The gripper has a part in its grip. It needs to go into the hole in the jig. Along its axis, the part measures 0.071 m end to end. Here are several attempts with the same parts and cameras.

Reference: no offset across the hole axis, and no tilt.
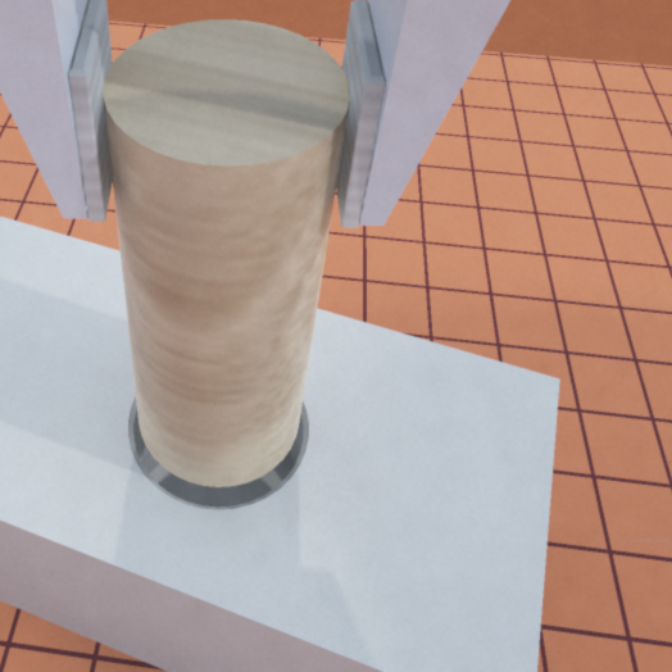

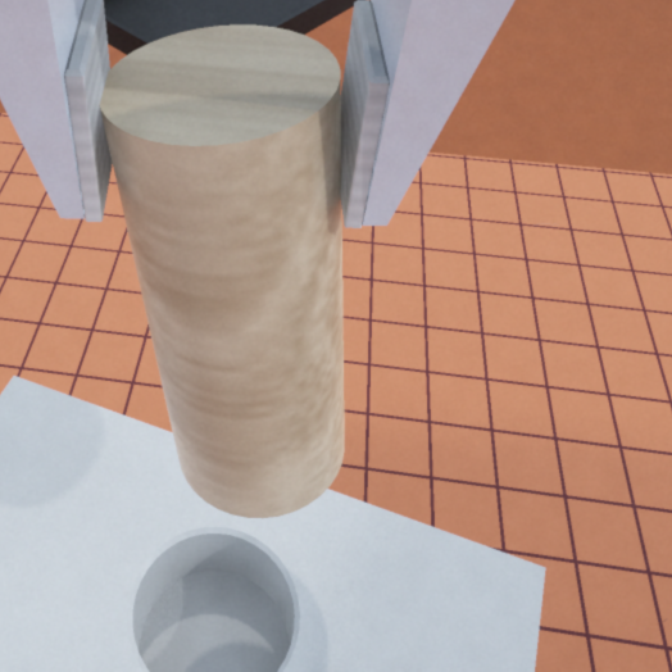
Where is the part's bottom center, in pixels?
[260, 442]
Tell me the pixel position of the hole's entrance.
[213, 610]
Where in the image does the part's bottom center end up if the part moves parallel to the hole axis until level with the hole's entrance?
[255, 536]

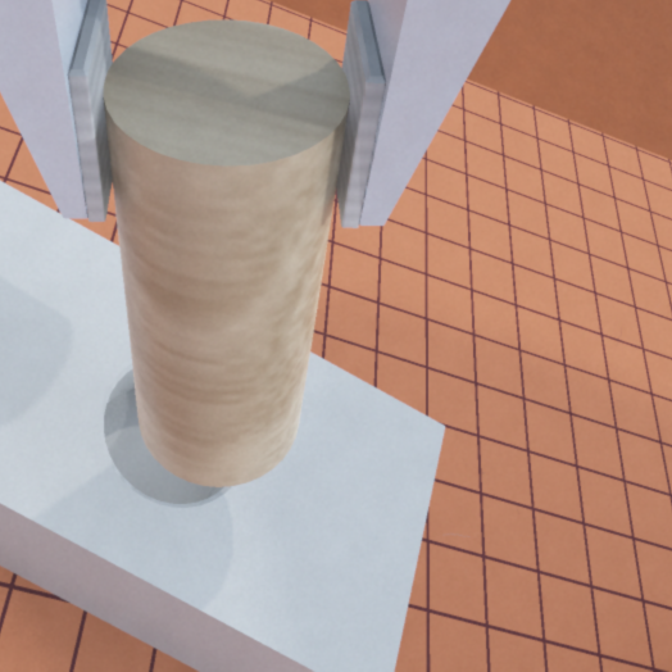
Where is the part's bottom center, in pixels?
[218, 411]
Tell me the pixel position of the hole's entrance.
[178, 425]
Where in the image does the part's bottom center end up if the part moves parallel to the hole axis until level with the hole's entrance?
[176, 454]

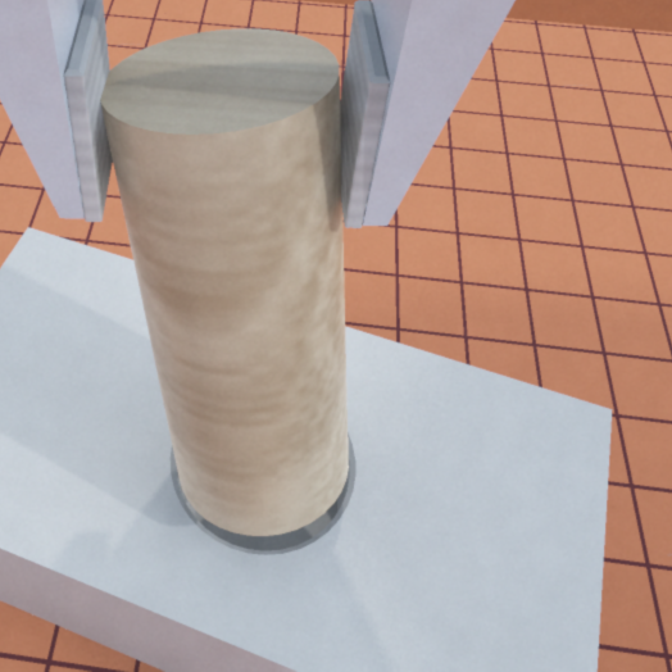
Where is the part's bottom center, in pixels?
[262, 459]
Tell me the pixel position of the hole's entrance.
[262, 458]
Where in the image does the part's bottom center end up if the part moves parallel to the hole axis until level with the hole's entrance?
[260, 475]

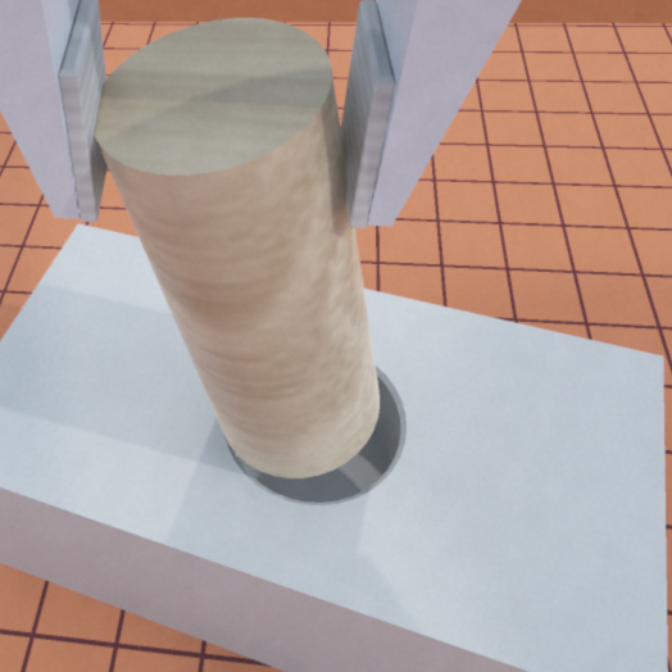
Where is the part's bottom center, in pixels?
[298, 401]
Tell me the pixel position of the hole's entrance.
[313, 417]
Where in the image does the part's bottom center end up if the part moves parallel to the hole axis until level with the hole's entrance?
[298, 413]

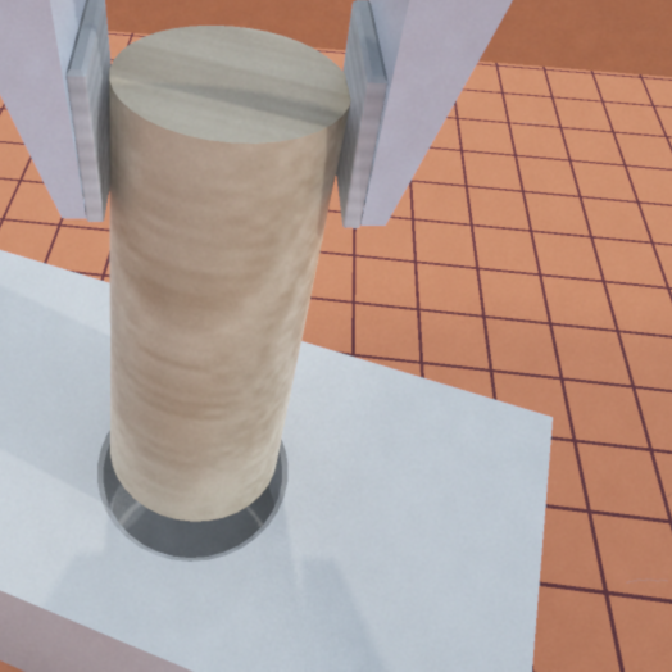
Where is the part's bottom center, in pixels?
[194, 444]
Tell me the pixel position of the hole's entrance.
[192, 465]
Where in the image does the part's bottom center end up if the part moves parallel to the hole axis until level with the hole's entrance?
[194, 453]

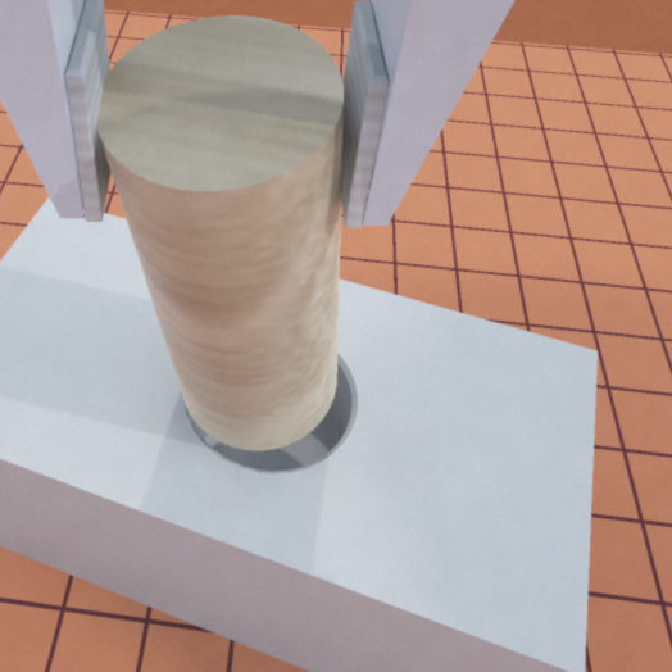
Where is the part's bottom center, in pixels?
[258, 375]
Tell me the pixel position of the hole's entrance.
[270, 391]
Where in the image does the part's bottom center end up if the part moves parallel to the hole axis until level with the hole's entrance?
[256, 391]

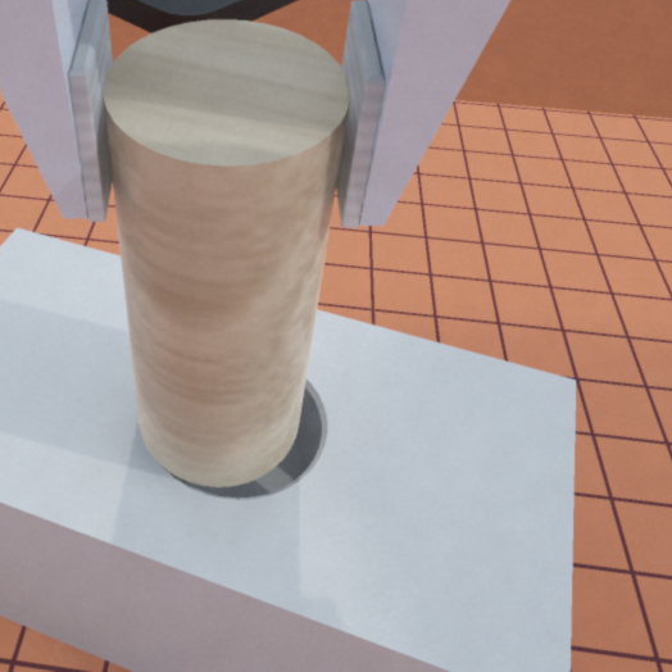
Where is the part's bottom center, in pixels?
[218, 411]
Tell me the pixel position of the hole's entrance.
[236, 417]
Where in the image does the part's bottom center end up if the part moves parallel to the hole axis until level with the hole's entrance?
[218, 418]
